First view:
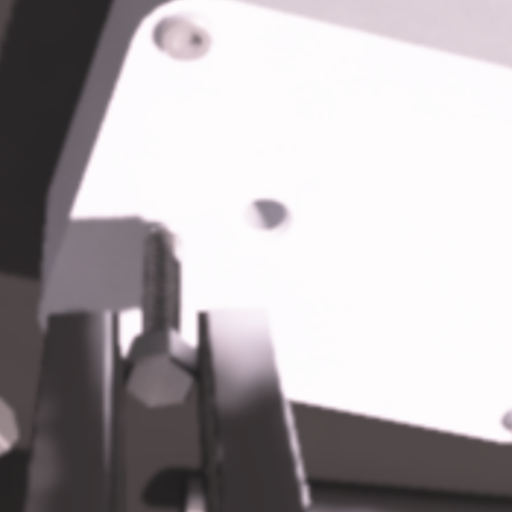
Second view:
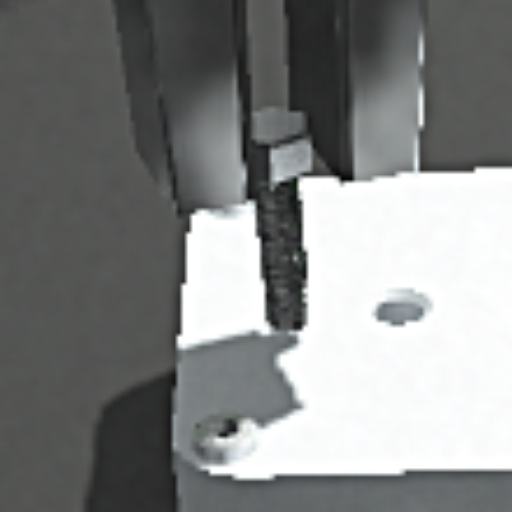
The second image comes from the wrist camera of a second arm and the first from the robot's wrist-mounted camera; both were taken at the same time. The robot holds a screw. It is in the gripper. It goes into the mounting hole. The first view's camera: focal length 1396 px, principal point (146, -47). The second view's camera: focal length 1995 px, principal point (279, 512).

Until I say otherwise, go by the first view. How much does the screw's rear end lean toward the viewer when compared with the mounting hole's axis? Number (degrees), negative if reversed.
0

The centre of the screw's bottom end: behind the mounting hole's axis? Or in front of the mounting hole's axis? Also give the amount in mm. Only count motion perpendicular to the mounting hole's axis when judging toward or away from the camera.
behind, 1 mm

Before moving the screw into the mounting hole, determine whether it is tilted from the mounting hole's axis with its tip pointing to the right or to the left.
right

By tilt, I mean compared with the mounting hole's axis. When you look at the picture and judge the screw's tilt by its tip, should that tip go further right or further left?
The tip should go further left.

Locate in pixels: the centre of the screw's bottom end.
(163, 240)

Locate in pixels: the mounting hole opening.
(263, 219)

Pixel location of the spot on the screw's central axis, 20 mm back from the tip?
(160, 364)

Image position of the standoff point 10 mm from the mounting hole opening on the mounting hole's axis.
(270, 277)

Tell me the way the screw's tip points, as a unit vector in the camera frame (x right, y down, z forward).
[0.03, -0.52, 0.85]

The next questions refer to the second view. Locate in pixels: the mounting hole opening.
(398, 306)

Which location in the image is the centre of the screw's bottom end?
(289, 321)

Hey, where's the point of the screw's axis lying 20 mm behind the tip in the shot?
(272, 150)

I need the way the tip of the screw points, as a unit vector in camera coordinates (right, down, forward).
[0.09, 0.79, 0.61]

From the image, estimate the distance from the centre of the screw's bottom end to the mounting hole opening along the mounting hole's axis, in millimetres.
2 mm

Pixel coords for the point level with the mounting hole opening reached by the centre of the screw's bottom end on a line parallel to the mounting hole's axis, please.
(290, 336)

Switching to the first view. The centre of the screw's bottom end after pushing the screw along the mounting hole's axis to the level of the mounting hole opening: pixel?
(163, 230)

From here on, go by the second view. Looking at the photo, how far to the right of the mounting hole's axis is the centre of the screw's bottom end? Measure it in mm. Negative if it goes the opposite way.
-12

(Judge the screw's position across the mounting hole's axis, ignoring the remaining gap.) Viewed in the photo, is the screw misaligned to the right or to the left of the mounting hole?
Left
